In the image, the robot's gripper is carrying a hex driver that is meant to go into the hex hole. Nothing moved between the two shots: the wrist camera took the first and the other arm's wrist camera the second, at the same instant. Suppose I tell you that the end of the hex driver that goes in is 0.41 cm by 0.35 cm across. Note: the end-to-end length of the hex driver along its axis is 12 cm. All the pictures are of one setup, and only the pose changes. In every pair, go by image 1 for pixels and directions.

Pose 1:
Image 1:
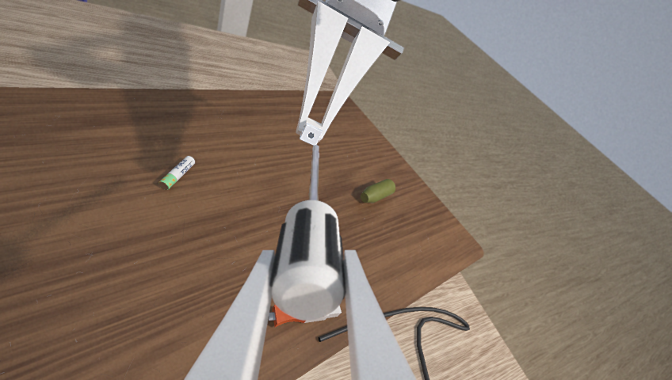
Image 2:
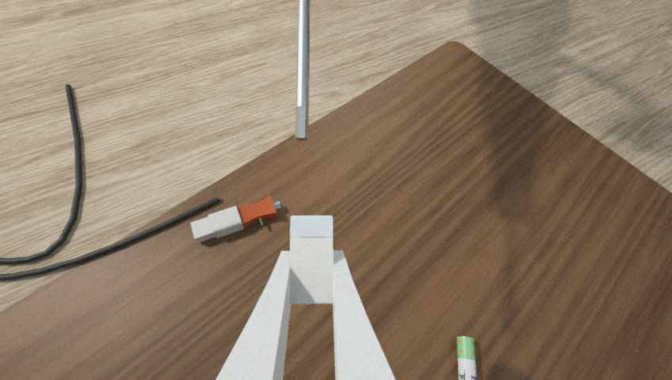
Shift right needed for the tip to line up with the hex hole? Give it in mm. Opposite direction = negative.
-3.1
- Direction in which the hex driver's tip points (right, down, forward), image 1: [-0.04, -0.46, 0.89]
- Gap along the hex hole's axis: 23.5 mm

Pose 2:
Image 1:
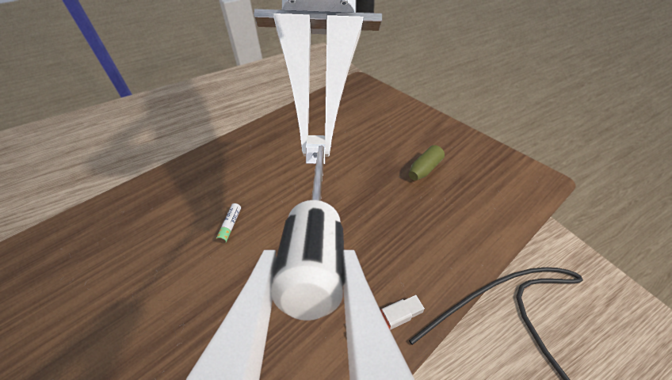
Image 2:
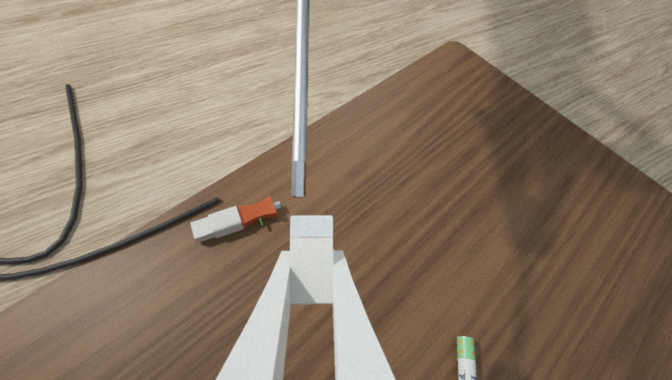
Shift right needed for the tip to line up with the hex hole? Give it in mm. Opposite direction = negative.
-3.2
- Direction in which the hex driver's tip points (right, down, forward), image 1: [-0.01, -0.45, 0.89]
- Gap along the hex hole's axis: 5.0 mm

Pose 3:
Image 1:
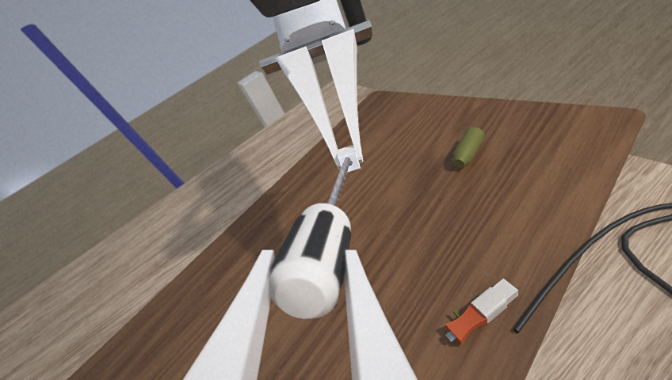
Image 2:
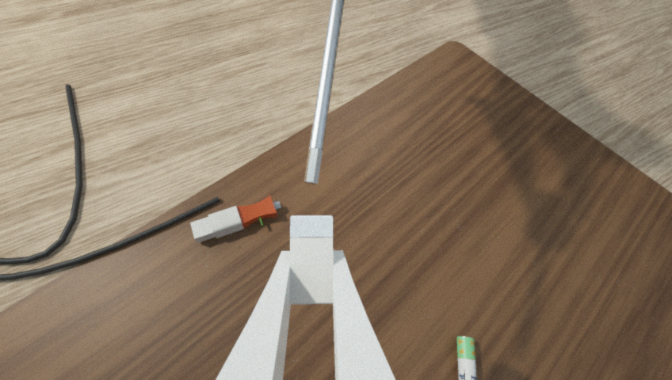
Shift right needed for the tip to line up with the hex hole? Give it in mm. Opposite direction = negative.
1.3
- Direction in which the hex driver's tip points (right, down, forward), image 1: [0.14, -0.39, 0.91]
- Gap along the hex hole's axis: 9.2 mm

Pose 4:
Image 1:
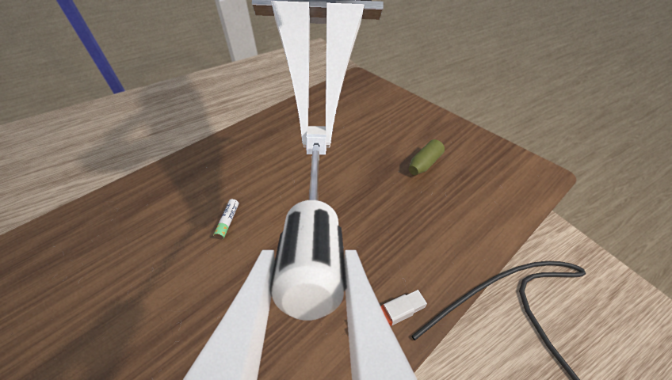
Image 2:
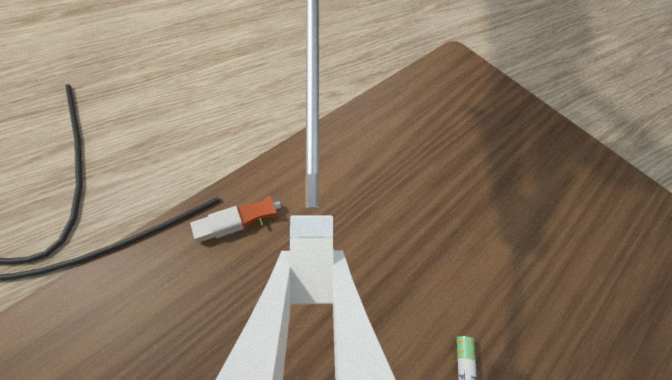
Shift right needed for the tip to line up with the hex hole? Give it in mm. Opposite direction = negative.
0.0
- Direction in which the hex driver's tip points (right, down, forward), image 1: [-0.04, -0.46, 0.89]
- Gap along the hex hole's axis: 2.6 mm

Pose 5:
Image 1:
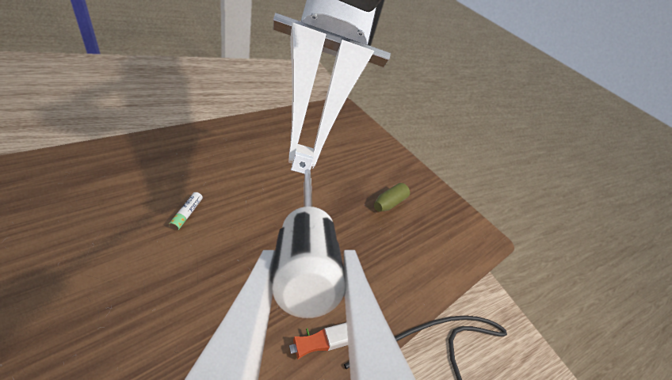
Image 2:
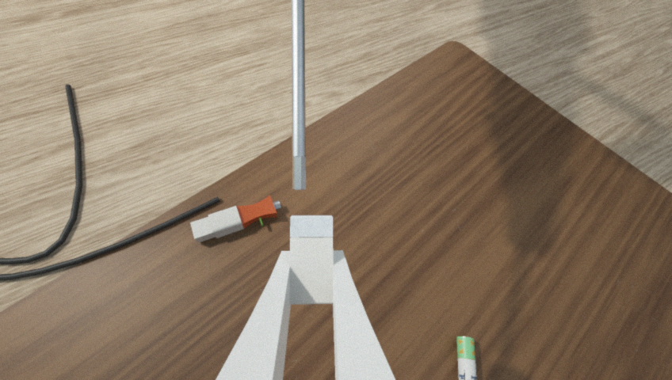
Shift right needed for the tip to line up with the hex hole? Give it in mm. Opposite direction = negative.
-3.8
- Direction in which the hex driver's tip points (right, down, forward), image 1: [-0.09, -0.32, 0.94]
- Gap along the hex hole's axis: 8.0 mm

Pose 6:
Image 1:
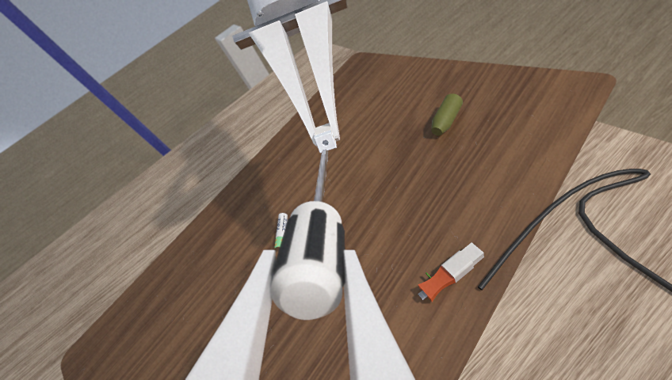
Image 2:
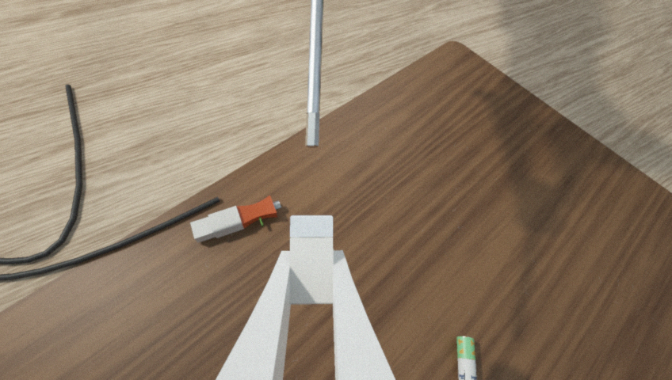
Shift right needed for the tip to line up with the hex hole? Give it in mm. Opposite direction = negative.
0.4
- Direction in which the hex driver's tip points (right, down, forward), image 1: [0.01, -0.43, 0.90]
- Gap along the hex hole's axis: 20.8 mm
